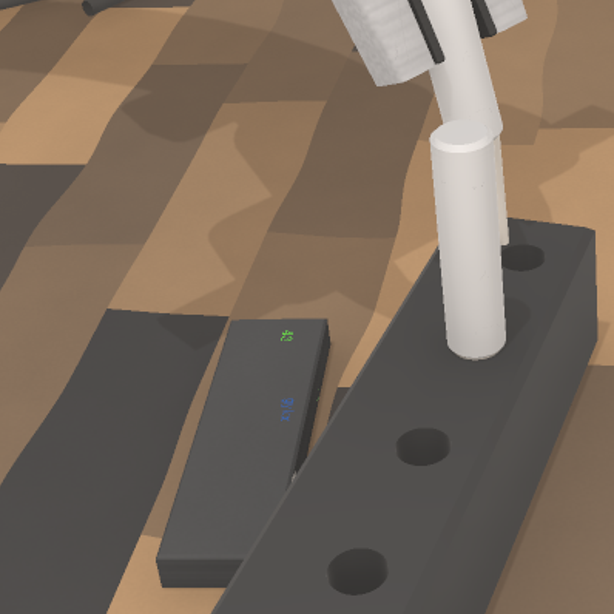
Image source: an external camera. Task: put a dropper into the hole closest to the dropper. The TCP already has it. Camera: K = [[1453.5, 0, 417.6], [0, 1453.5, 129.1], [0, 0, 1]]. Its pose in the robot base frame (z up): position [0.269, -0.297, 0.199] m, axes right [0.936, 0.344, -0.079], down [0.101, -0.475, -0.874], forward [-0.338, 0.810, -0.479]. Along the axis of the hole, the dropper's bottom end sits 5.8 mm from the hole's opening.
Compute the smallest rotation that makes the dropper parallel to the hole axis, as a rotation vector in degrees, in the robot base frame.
[2, 12, 0]
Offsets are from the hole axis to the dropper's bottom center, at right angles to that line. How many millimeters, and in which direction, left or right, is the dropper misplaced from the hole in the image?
3.3 mm, left
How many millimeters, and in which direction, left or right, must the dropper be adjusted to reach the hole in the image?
3.3 mm, right
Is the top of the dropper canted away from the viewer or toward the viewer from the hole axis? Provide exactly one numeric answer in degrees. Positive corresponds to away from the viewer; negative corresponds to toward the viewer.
+6
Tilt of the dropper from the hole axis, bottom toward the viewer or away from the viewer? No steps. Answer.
Toward
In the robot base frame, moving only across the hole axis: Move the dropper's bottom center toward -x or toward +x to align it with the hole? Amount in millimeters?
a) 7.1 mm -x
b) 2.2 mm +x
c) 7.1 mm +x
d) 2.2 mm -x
b
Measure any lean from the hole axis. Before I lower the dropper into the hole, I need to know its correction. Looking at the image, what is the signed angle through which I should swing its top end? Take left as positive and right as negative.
-10°
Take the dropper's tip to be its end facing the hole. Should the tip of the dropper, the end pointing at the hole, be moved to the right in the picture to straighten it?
No
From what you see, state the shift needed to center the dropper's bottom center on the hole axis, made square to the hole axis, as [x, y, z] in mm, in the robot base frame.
[2.2, 4.0, 0.0]
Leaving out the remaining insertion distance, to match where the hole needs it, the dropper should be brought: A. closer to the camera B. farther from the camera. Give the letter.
B
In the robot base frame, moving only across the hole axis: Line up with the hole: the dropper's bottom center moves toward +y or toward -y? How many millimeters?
+y, 4.0 mm
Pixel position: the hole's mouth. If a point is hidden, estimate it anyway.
(522, 257)
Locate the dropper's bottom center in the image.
(504, 243)
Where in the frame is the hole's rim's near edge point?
(522, 271)
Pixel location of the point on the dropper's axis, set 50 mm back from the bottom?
(444, 15)
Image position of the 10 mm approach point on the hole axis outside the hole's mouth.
(519, 216)
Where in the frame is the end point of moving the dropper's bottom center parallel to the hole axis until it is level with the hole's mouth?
(506, 266)
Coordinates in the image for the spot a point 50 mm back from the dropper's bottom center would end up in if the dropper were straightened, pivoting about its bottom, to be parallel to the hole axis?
(491, 18)
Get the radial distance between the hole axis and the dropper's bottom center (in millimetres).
4.5 mm
